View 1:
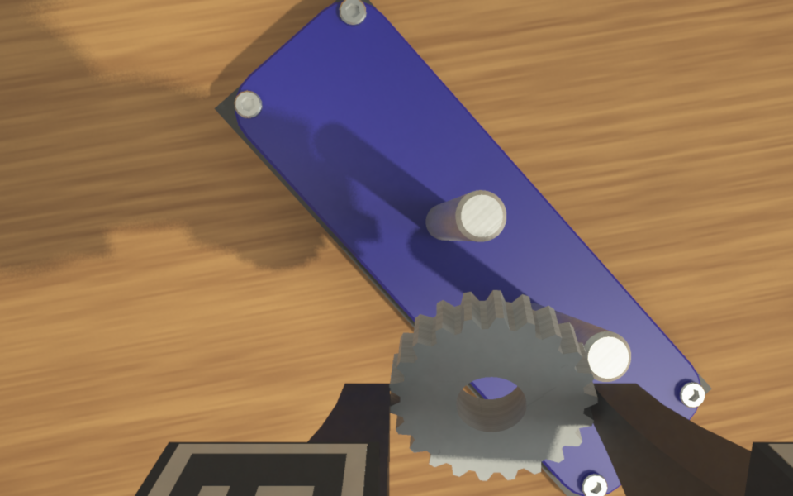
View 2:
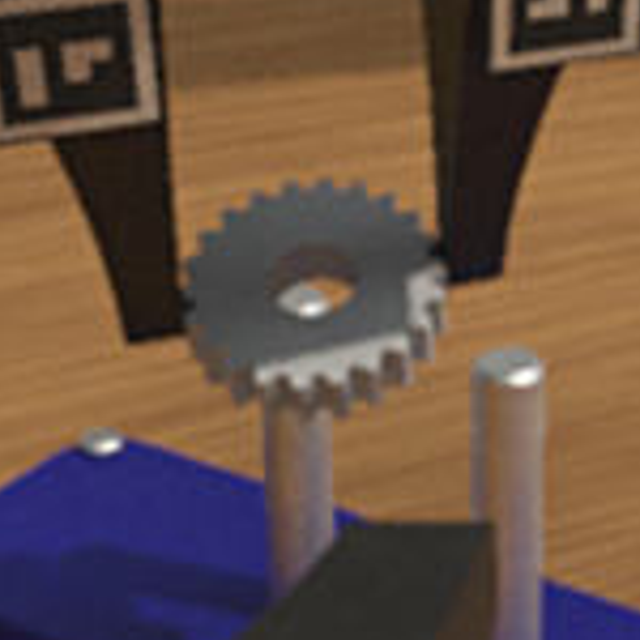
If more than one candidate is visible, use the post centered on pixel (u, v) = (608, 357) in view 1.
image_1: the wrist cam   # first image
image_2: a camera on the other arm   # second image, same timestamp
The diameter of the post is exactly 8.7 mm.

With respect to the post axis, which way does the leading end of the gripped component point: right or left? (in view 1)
right
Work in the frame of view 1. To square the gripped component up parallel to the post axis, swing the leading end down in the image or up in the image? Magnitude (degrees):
down, 26°
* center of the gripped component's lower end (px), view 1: (488, 373)
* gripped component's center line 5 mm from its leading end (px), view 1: (490, 395)
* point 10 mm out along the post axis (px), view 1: (634, 370)
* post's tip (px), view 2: (508, 361)
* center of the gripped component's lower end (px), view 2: (318, 314)
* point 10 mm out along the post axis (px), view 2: (508, 287)
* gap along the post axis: 9.8 mm
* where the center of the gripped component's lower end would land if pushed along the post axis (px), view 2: (320, 389)
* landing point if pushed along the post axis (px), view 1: (476, 360)
